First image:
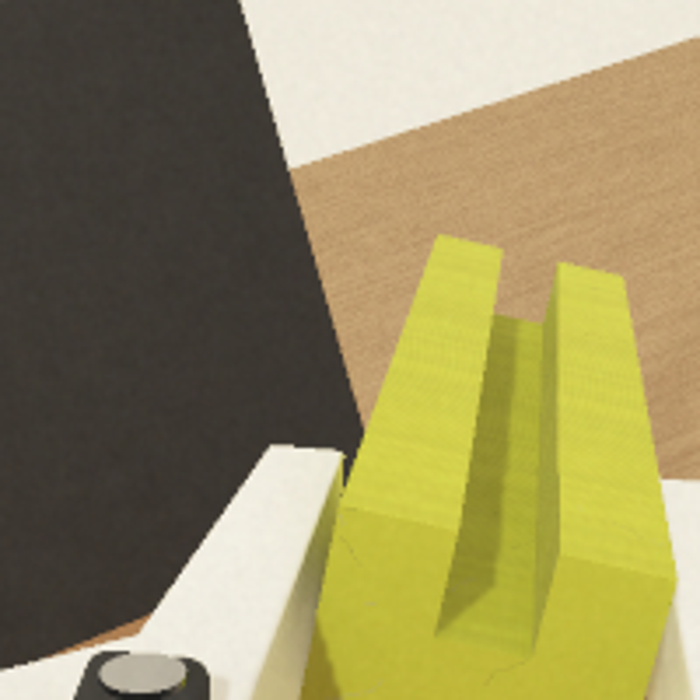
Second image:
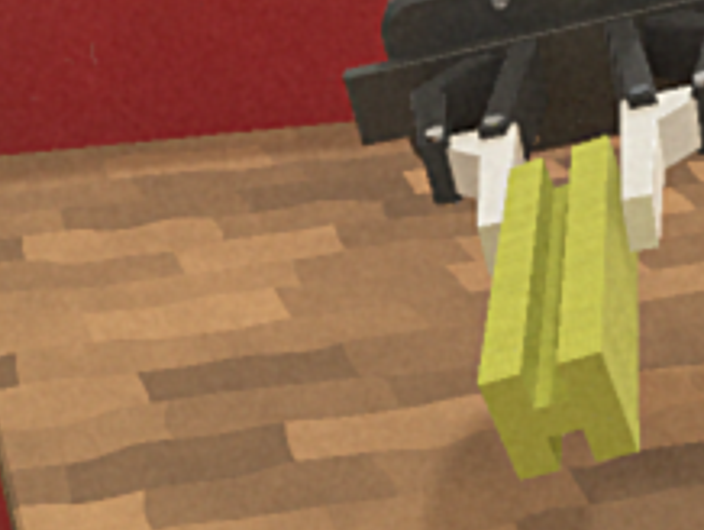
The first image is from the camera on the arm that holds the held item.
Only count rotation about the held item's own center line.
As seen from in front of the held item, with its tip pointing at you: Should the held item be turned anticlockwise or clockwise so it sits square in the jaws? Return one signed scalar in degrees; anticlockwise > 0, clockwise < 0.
-8.1
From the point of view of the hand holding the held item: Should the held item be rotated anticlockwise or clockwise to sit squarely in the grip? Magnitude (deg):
anticlockwise, 8.1°
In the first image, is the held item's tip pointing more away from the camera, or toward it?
away
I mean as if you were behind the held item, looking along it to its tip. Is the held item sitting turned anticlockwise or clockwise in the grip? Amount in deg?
clockwise, 8.1°
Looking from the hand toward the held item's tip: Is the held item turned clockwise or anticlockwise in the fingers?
clockwise
